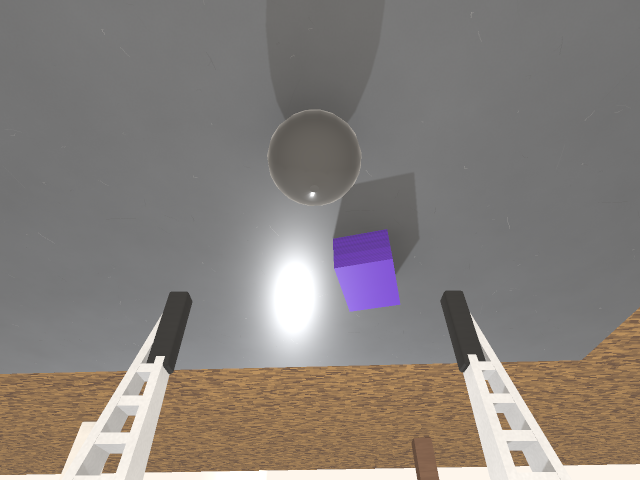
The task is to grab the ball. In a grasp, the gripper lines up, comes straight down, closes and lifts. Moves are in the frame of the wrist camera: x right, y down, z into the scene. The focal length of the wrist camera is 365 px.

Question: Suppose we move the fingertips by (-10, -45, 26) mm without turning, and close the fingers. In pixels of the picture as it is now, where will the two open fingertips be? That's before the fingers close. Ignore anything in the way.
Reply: (187, 181) and (397, 181)

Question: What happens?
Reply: The fingers miss it, and close on air.
